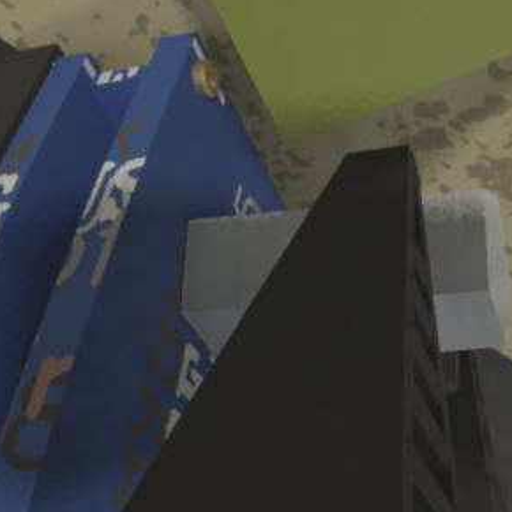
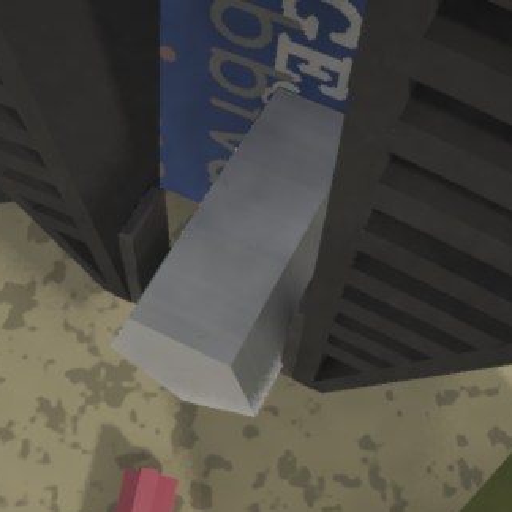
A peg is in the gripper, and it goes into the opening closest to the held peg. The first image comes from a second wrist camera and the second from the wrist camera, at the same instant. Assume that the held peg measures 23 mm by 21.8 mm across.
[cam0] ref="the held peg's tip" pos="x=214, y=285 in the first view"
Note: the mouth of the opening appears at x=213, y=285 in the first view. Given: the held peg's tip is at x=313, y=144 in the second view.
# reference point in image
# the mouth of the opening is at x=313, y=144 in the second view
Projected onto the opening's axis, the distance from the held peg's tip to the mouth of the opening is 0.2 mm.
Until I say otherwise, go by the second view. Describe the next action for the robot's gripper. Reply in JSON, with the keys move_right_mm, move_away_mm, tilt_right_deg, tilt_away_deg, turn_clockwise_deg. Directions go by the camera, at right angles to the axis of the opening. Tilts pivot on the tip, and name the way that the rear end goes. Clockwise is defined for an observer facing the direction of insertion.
{"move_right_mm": 0.0, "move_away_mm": 0.0, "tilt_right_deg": 0, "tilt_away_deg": 0, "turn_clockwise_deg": 0}
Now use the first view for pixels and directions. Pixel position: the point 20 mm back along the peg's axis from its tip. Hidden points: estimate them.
x=336, y=277
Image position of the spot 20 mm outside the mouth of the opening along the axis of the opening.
x=335, y=277
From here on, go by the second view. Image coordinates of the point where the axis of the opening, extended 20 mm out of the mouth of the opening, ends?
x=259, y=235
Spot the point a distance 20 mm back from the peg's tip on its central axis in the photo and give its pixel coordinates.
x=258, y=236
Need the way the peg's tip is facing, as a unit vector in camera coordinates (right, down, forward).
[0.45, -0.85, 0.27]
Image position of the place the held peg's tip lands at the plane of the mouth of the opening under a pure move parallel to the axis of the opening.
x=314, y=144
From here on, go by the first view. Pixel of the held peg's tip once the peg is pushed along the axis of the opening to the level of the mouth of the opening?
x=213, y=285
